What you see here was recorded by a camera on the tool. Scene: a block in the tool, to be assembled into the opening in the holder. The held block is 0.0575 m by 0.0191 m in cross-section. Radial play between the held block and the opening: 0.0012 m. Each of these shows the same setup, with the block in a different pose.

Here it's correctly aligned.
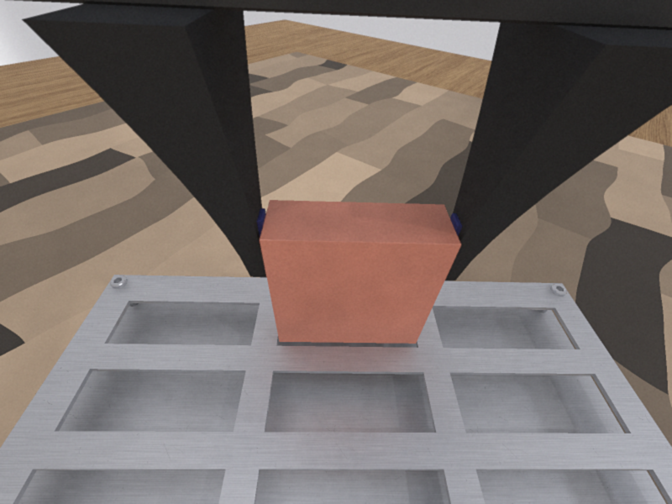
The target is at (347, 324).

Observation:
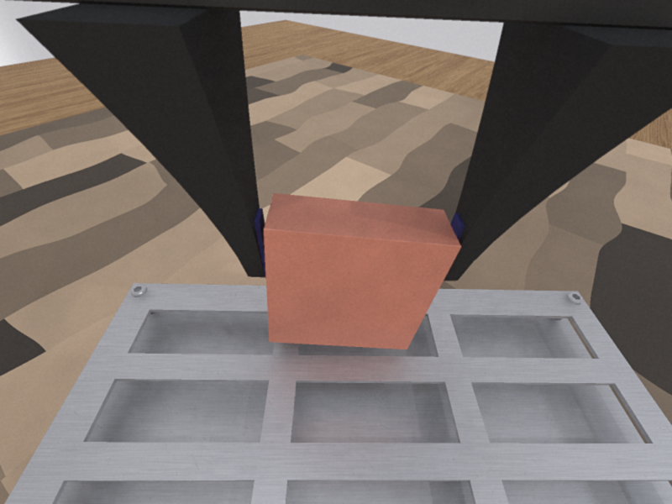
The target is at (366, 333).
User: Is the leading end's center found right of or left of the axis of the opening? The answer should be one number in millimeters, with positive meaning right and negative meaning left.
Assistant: -12.7
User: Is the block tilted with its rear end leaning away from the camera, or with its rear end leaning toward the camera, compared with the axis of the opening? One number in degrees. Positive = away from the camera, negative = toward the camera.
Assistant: 4
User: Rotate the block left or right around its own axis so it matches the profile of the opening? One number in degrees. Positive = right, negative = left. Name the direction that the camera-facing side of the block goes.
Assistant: 0
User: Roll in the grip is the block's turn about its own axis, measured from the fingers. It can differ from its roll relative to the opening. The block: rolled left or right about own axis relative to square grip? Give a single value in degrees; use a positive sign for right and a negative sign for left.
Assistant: 0
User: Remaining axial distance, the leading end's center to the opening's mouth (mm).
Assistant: 4.7 mm

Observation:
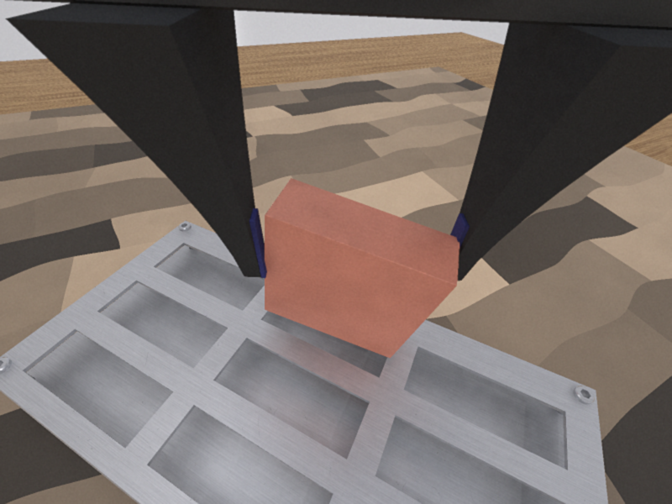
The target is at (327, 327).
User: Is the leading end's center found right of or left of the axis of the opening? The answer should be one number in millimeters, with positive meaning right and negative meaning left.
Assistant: 2.5
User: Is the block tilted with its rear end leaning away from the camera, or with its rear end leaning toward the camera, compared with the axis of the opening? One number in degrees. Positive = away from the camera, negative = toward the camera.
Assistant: -6
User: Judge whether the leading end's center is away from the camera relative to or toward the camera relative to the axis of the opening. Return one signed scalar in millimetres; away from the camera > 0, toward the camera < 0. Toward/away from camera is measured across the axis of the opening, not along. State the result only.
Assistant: 1.3
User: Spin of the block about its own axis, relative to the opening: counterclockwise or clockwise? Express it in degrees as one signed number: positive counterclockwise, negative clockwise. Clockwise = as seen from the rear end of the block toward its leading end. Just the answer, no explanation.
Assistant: 9
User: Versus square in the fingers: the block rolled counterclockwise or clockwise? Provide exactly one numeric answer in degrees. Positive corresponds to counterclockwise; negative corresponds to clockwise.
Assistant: -18
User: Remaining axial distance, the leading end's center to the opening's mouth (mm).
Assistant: 9.0 mm
